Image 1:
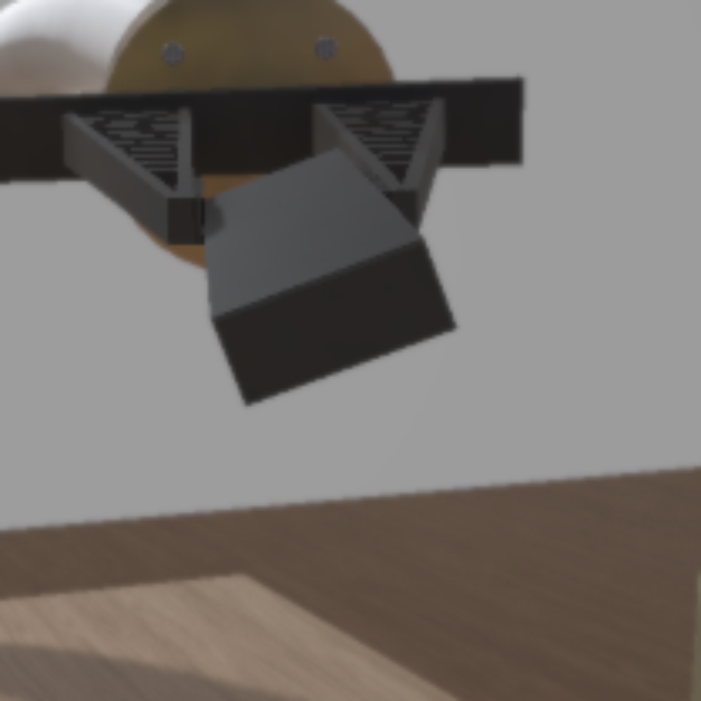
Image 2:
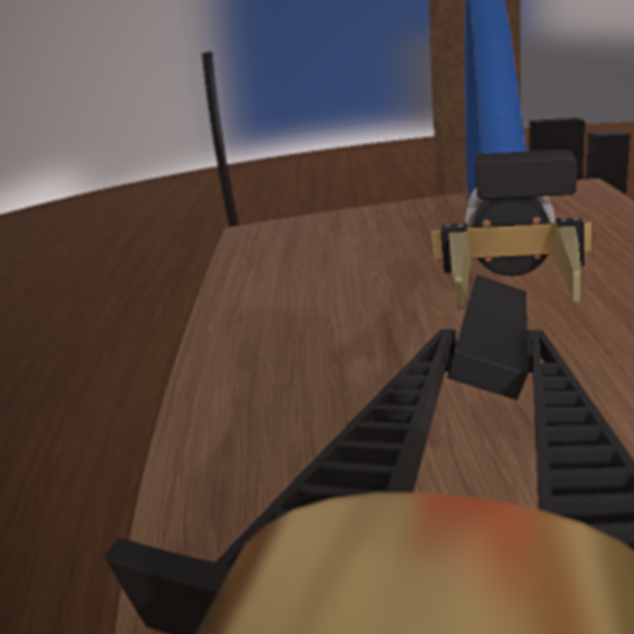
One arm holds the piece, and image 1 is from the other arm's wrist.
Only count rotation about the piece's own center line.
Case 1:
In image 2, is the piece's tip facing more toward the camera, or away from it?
Away
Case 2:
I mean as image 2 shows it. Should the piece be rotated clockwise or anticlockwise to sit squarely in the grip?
Anticlockwise
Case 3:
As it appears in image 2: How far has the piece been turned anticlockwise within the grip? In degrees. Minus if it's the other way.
-20
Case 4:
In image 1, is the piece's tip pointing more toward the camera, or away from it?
Toward
